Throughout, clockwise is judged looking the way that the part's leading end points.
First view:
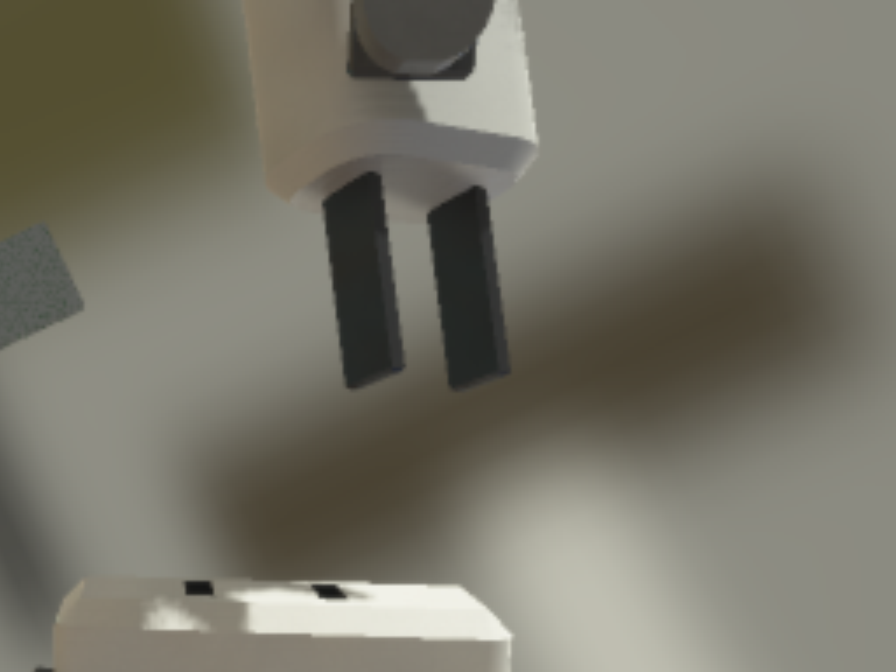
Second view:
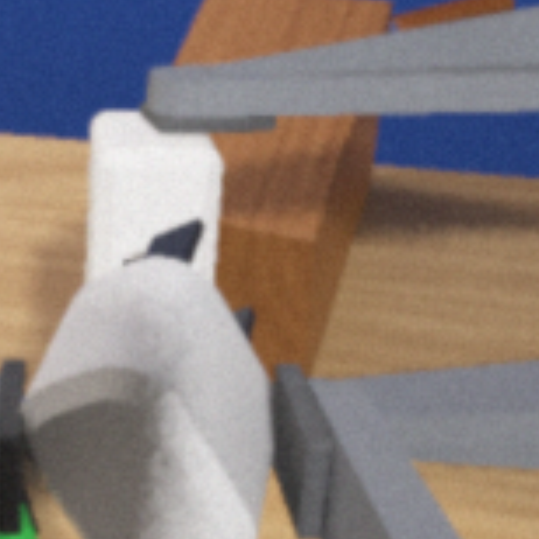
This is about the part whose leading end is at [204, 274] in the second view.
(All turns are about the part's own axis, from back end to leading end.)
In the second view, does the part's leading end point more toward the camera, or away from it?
away
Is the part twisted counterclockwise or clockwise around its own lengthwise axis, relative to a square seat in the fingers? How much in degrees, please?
counterclockwise, 33°
